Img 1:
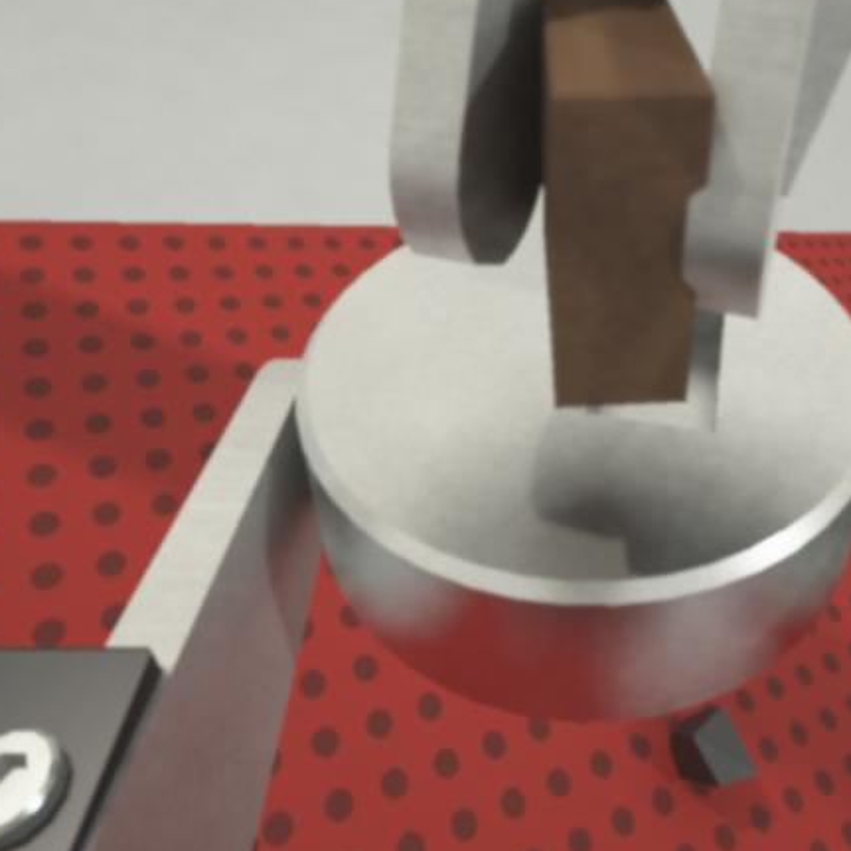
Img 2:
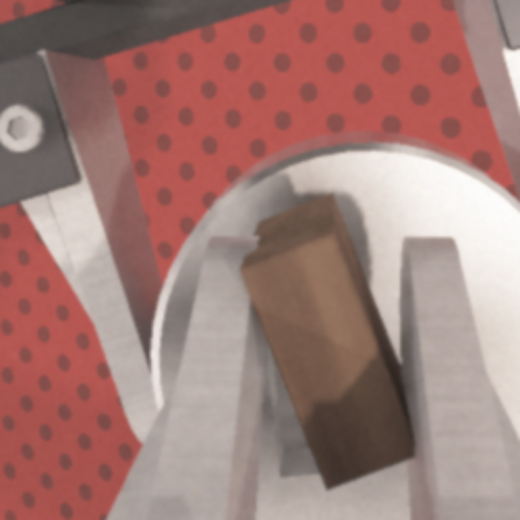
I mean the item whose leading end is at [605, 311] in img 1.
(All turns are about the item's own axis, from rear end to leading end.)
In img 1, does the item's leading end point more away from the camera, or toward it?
away
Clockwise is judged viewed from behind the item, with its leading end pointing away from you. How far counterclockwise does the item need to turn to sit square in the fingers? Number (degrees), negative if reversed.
-21
